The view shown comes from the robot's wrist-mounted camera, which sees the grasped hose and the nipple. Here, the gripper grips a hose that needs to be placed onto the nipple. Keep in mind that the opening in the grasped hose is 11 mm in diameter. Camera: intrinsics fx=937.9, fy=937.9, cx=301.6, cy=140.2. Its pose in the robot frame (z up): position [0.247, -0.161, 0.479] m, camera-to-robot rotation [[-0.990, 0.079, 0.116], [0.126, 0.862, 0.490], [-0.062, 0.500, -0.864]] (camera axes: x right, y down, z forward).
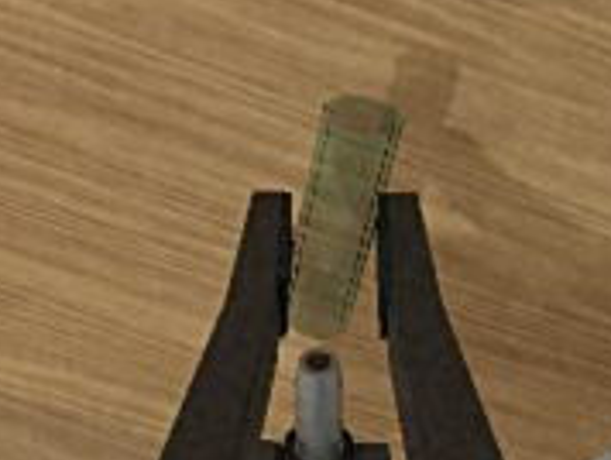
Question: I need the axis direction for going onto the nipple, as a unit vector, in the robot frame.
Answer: [0.12, 0.99, -0.04]
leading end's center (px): x=314, y=314

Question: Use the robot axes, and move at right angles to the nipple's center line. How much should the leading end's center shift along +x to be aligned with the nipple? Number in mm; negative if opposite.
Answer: -1
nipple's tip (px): x=318, y=361
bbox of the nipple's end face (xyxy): [298, 347, 338, 376]
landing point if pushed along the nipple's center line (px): x=314, y=362
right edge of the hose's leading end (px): x=349, y=319

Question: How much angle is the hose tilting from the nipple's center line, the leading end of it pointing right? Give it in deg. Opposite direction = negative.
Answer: -10

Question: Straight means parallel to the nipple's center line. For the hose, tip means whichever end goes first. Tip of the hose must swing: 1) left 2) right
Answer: 2
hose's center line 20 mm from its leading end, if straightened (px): x=314, y=234
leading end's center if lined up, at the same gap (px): x=318, y=313
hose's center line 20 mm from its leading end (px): x=333, y=236

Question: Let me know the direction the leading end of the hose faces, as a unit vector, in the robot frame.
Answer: [0.30, 0.95, -0.05]
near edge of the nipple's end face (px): x=318, y=376
